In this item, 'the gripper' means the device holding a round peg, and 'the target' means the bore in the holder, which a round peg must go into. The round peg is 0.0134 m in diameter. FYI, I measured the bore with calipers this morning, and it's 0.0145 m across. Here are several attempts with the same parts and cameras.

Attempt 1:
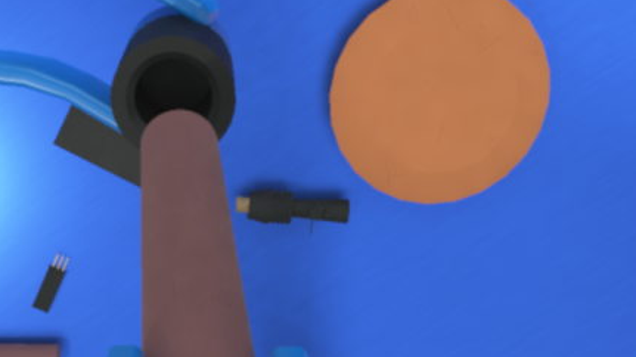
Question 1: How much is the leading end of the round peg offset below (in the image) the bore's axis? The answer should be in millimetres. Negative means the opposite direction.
5.0
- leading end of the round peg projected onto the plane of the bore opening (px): (181, 126)

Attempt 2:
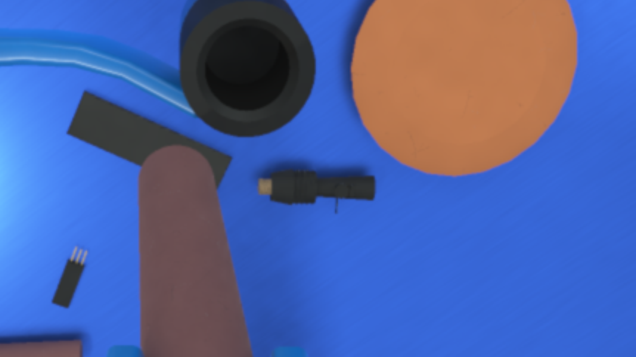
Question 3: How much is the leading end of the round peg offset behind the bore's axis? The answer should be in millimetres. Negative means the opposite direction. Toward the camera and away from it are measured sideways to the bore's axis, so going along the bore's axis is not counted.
17.9
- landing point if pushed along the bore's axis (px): (176, 181)

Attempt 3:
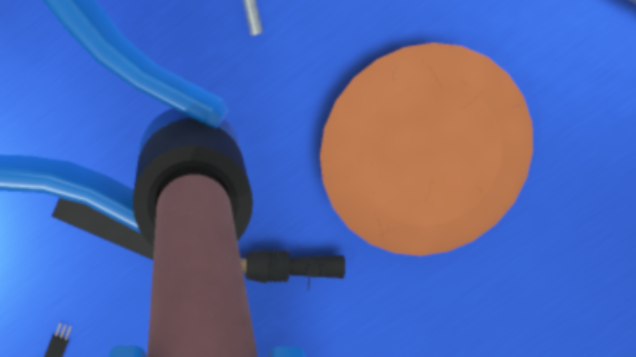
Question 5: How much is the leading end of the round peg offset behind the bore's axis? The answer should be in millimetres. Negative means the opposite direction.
-2.4
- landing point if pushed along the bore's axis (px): (192, 192)

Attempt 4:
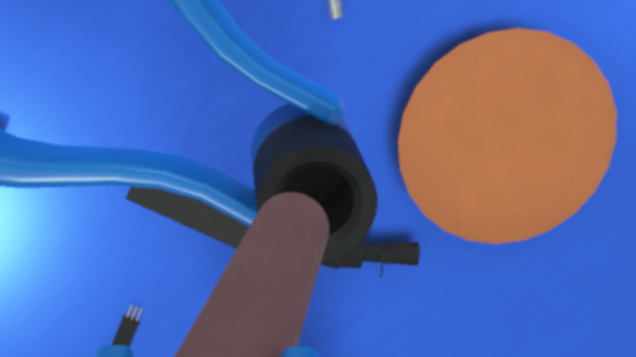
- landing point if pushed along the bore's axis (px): (287, 206)

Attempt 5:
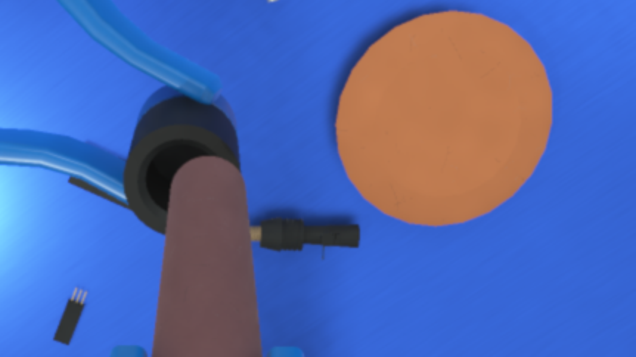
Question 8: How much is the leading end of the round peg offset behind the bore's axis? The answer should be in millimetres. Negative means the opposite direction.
-3.6
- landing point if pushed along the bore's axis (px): (208, 166)

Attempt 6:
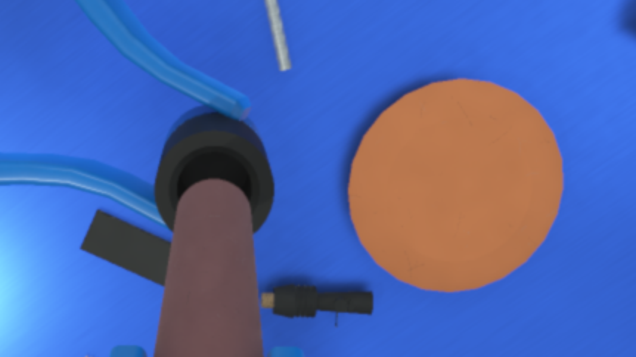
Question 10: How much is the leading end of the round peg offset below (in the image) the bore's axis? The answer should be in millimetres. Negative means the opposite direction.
1.7
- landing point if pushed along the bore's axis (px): (213, 199)

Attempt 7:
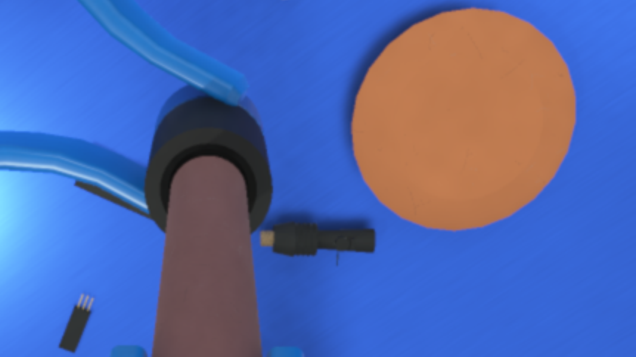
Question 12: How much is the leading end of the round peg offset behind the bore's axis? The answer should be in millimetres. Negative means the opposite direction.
0.0
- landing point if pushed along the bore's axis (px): (208, 190)

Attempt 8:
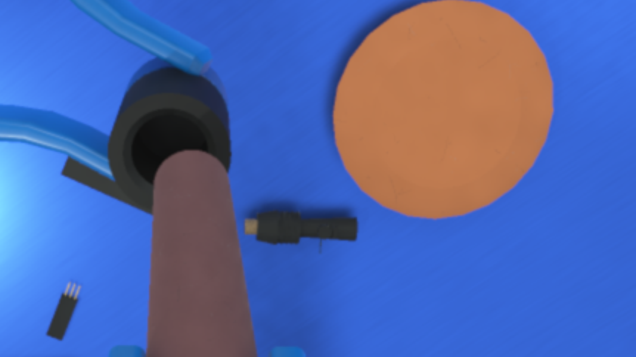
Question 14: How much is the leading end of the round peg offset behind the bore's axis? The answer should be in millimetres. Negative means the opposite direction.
2.3
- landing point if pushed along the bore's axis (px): (192, 168)
